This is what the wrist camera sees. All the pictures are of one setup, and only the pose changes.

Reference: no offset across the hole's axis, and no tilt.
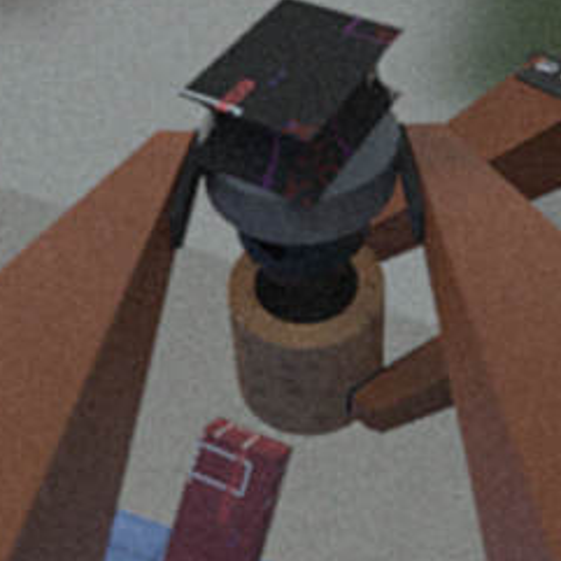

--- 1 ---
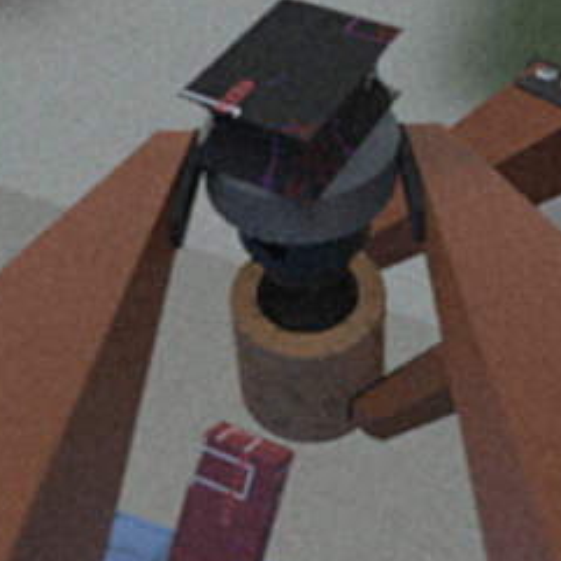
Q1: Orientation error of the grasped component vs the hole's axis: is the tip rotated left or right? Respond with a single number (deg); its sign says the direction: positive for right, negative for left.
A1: 0
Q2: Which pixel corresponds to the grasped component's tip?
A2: (306, 255)
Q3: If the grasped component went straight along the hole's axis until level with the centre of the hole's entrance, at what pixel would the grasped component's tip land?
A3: (308, 293)

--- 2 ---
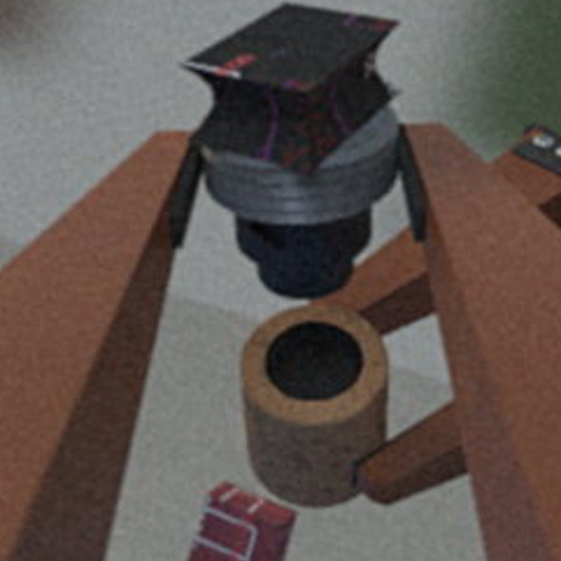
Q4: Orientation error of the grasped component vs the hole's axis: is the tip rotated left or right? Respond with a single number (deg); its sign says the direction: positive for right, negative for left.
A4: 0
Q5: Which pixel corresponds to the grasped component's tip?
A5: (305, 271)
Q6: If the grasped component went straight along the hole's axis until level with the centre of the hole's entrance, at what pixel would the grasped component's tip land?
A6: (310, 381)

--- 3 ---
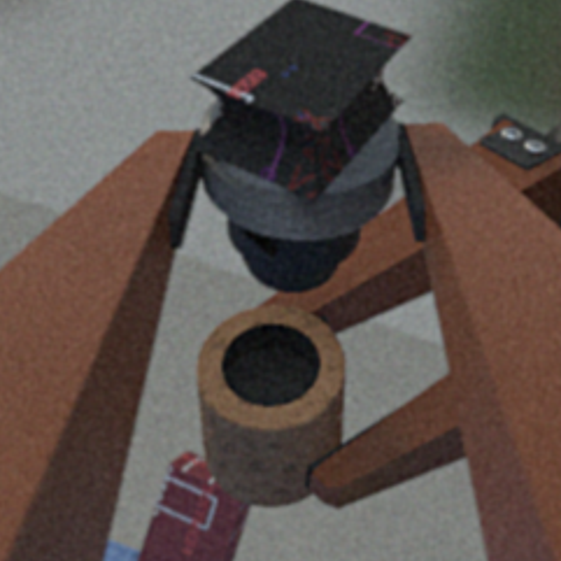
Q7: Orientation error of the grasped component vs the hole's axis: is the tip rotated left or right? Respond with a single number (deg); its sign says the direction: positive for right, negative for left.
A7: -4
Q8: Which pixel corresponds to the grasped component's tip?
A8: (291, 259)
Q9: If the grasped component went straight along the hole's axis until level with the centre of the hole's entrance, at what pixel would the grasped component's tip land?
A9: (292, 362)

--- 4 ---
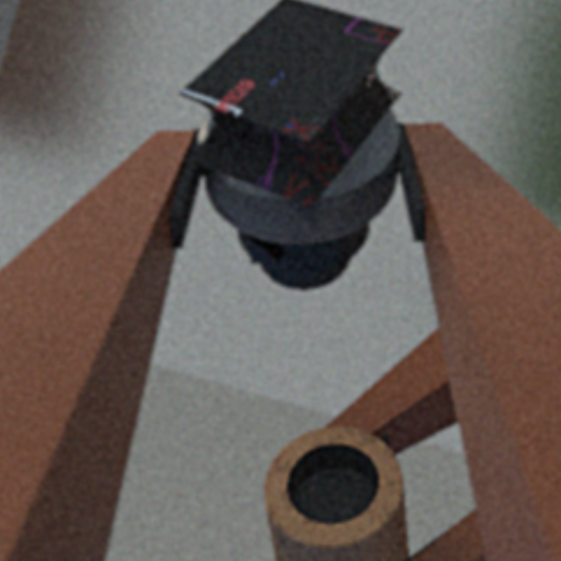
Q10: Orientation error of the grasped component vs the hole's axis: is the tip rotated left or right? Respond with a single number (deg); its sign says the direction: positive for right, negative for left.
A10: -3
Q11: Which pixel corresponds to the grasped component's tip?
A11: (304, 255)
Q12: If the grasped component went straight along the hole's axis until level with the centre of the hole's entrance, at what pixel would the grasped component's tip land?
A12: (334, 481)

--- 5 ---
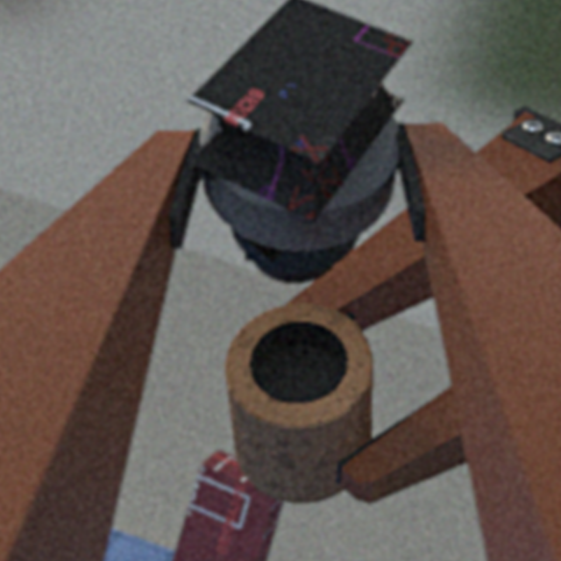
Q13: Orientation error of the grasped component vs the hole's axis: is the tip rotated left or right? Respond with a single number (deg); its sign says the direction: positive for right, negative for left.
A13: -4
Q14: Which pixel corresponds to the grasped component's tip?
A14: (294, 246)
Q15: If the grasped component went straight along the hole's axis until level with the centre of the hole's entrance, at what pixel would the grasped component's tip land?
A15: (299, 348)

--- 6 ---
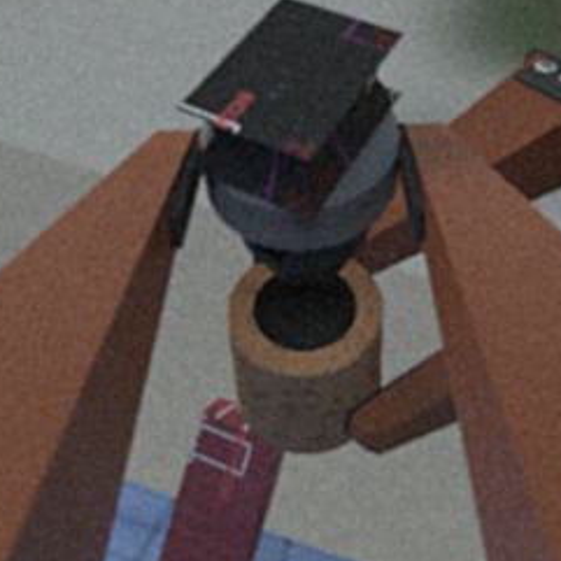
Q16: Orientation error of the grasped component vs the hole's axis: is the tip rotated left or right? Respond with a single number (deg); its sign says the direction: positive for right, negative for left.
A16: 1
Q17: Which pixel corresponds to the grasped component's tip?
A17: (306, 247)
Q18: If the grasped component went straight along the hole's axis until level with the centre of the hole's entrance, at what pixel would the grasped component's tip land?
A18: (308, 289)

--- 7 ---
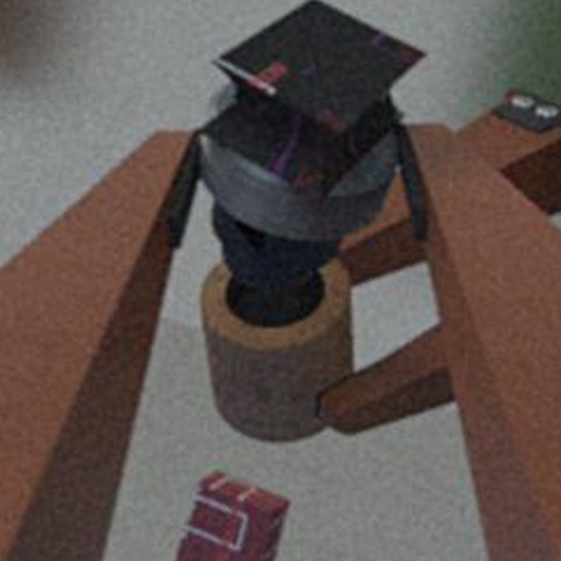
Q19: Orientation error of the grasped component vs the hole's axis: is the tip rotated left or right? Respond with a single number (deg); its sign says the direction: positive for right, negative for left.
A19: -16
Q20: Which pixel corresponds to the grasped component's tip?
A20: (267, 258)
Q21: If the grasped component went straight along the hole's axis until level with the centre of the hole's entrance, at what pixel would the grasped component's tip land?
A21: (272, 318)
